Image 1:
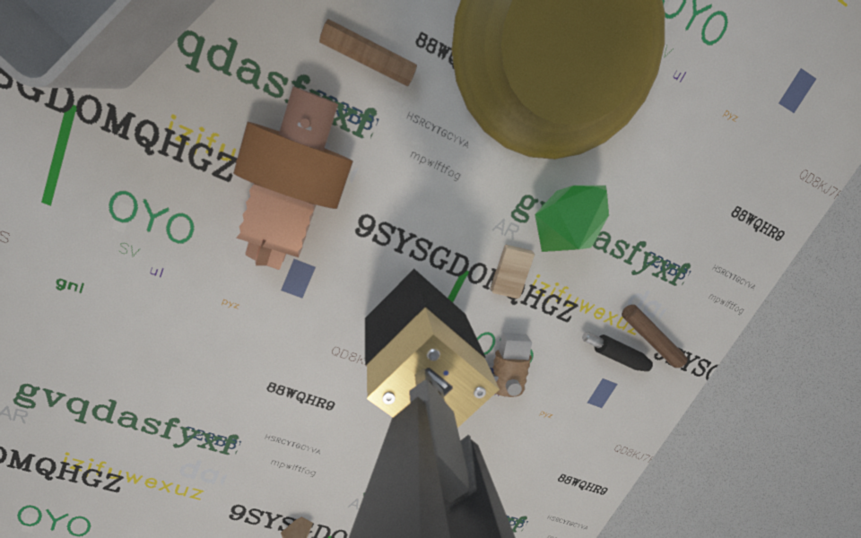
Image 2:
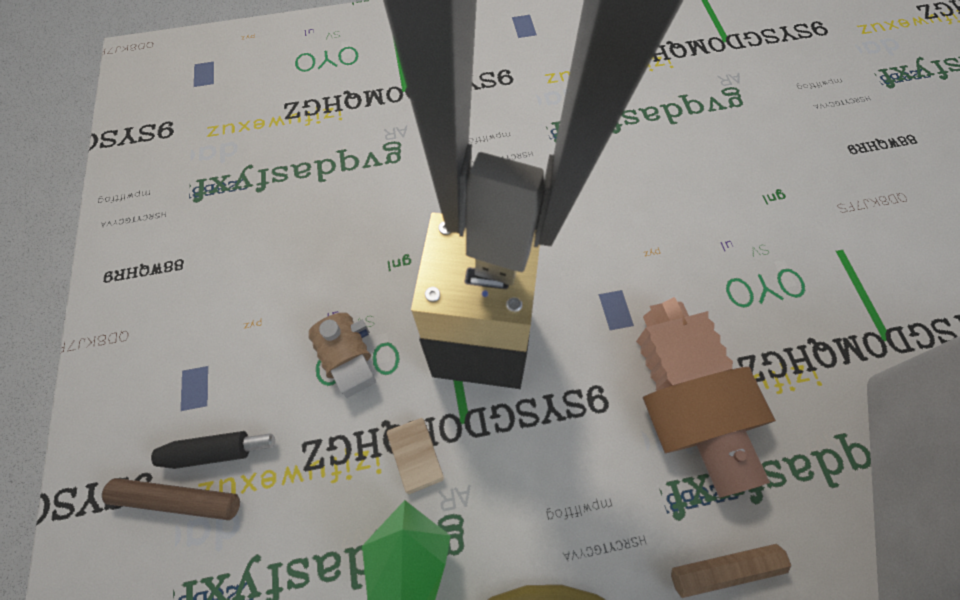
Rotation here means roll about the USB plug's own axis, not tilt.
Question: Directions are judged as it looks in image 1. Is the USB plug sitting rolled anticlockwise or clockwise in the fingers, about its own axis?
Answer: Clockwise
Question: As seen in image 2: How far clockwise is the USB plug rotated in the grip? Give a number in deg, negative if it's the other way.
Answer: 10
